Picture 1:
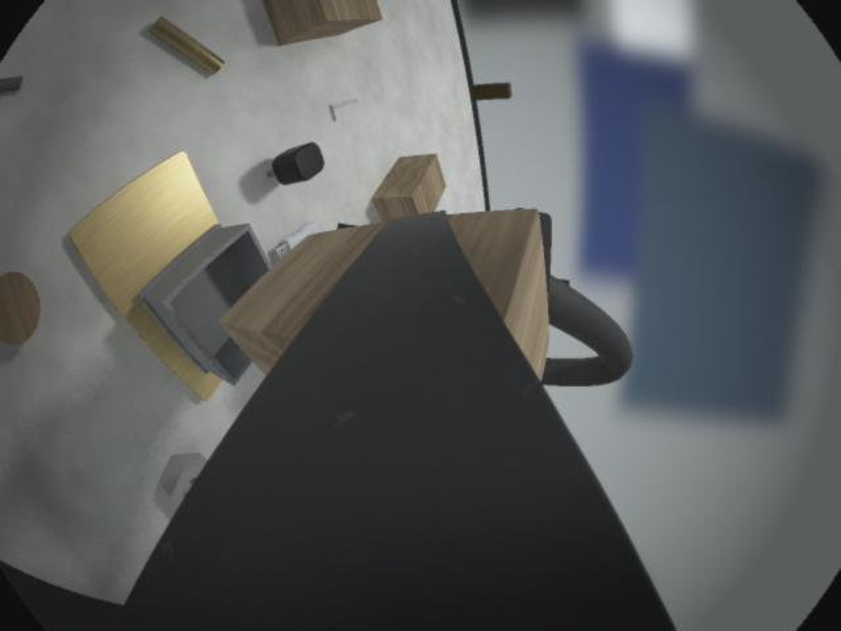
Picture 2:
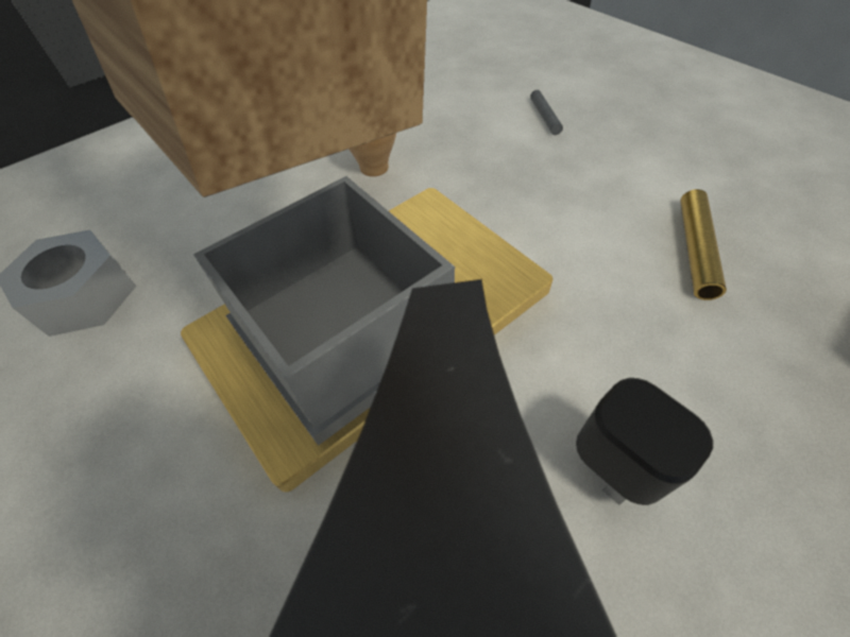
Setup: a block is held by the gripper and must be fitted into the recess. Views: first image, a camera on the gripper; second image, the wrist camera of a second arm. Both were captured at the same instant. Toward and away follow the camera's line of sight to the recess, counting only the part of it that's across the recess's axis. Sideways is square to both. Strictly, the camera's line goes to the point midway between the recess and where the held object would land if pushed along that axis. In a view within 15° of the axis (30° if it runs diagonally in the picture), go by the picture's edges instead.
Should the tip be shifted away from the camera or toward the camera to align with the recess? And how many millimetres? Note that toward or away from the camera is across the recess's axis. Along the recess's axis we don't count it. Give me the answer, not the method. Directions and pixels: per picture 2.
Toward, 1.2 mm
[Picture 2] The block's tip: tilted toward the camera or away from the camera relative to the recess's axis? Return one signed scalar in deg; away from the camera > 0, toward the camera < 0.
-5
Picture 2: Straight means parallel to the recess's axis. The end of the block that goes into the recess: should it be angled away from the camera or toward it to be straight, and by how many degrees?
Away from the camera, 5°
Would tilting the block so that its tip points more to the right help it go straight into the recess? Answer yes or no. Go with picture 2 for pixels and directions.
yes
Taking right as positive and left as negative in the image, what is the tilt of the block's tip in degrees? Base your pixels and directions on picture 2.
-6°
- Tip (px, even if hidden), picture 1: x=299, y=323
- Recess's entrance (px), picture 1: x=238, y=305
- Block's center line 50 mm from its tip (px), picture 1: x=402, y=336
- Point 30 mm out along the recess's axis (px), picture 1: x=272, y=313
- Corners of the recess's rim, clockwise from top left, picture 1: x=169, y=302, x=248, y=230, x=291, y=308, x=234, y=379
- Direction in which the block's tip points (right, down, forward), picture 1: [-0.86, -0.06, 0.51]
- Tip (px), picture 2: x=268, y=112
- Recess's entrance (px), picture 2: x=320, y=259
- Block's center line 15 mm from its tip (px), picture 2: x=252, y=39
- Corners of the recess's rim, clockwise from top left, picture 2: x=203, y=254, x=344, y=181, x=442, y=265, x=288, y=366
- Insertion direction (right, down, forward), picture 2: [0.03, 0.58, 0.81]
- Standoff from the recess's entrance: 48.6 mm
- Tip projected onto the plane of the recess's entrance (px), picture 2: x=316, y=258
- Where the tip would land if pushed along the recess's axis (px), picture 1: x=236, y=309
